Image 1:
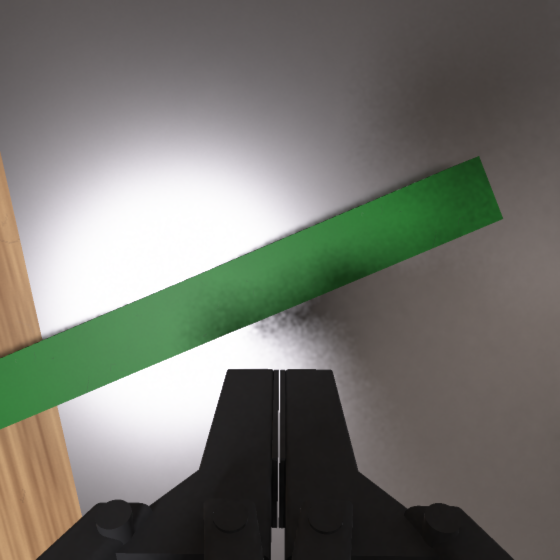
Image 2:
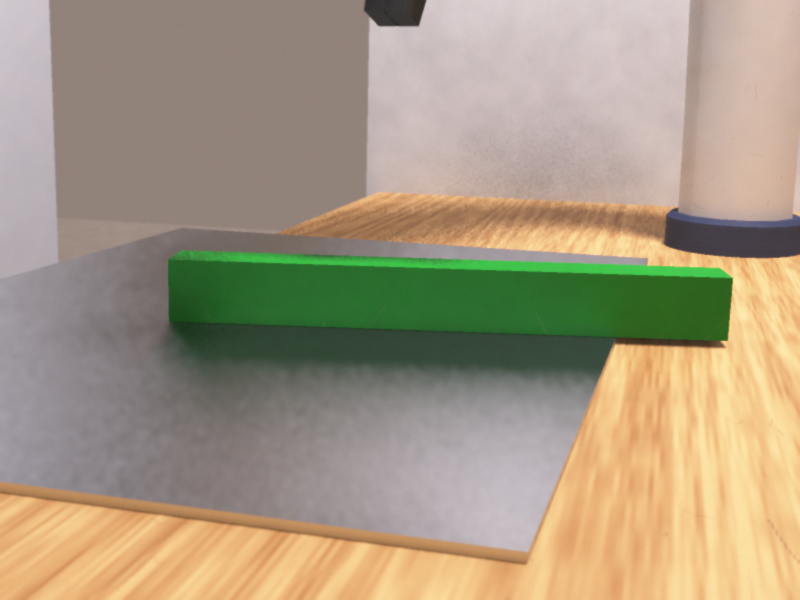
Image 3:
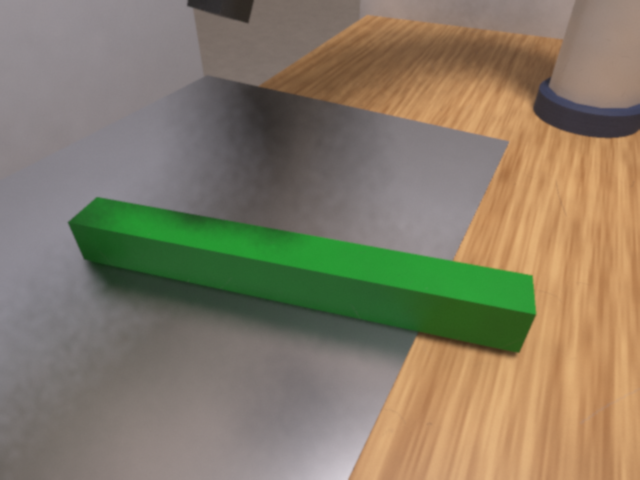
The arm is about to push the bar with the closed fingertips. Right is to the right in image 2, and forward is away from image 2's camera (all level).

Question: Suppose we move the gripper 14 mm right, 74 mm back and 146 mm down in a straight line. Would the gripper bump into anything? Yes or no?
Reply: Yes
